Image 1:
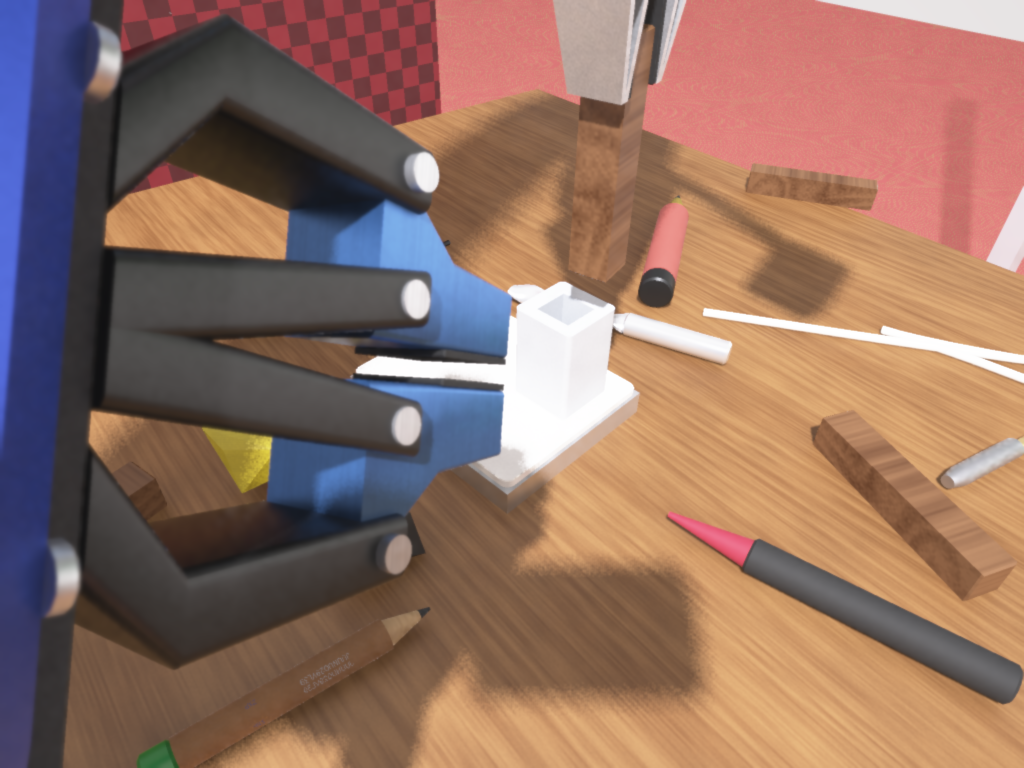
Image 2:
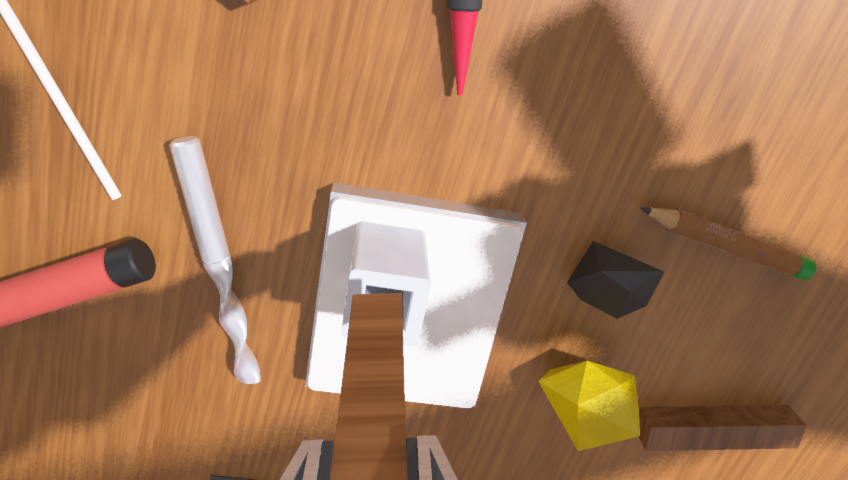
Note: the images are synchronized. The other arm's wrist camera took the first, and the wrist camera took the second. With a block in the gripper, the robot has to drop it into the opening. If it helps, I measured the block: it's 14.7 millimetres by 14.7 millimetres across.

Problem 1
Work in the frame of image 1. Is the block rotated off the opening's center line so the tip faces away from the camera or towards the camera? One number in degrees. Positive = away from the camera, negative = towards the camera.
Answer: 0
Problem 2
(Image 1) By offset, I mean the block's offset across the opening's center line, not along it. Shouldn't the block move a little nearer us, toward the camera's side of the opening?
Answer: No
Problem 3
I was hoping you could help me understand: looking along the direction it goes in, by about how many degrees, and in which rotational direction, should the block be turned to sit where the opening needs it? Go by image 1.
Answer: 11° clockwise
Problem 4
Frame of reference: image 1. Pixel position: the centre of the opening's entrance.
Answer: (565, 307)
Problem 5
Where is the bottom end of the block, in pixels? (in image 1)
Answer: (596, 268)
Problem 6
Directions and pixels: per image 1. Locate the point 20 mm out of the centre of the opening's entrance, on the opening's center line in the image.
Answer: (569, 260)
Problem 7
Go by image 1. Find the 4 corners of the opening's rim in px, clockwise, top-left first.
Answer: (536, 307), (563, 291), (595, 307), (567, 324)
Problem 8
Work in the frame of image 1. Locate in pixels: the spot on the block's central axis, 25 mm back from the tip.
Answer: (603, 202)
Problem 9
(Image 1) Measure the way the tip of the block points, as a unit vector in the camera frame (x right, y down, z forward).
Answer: [-0.01, 0.77, 0.64]
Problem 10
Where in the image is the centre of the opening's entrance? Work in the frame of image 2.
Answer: (385, 309)
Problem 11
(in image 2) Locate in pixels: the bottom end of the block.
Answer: (378, 313)
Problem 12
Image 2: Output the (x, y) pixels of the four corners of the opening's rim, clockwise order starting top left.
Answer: (365, 286), (411, 292), (403, 331), (359, 325)
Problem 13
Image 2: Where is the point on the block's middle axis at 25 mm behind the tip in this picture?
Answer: (376, 363)
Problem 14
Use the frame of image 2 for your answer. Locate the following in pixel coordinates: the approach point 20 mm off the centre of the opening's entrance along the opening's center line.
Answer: (384, 343)
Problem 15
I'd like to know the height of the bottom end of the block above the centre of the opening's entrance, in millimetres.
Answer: 19
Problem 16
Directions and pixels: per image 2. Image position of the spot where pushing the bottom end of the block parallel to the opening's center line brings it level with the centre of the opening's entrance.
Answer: (379, 282)
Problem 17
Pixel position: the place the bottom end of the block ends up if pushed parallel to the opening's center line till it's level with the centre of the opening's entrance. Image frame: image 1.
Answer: (592, 314)
